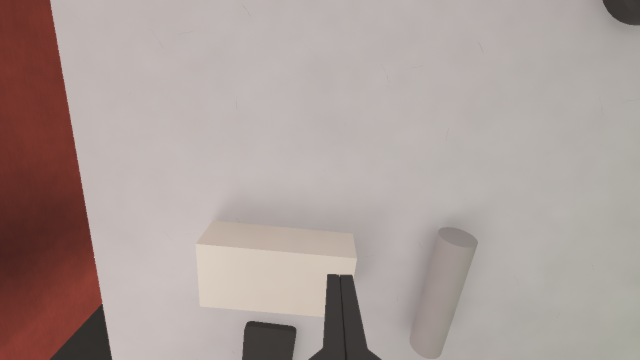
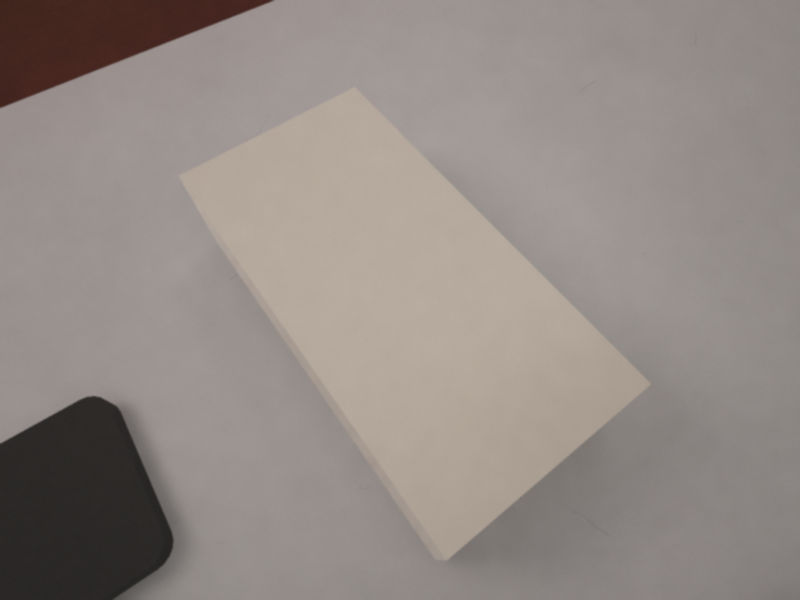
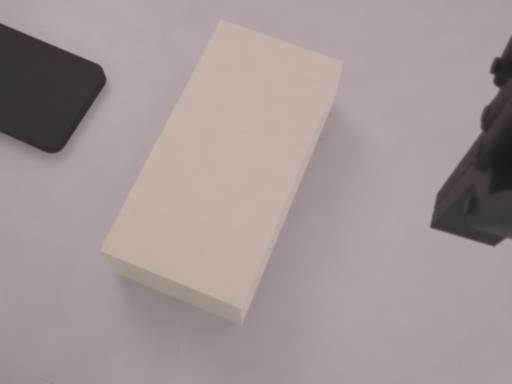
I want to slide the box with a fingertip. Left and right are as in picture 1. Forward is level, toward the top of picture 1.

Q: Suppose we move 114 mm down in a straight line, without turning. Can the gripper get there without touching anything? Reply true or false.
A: true
